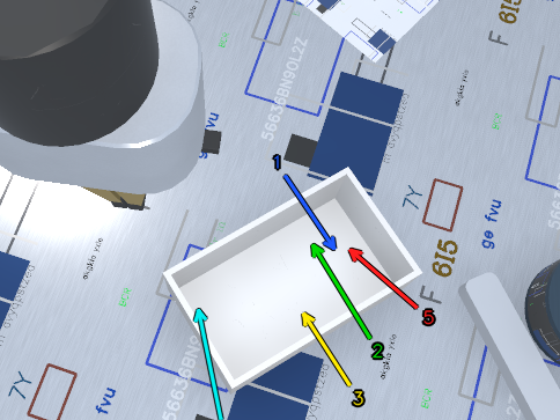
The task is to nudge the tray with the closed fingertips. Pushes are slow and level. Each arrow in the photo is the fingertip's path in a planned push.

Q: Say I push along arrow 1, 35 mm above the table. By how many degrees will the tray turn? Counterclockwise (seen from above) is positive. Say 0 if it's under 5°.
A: -29
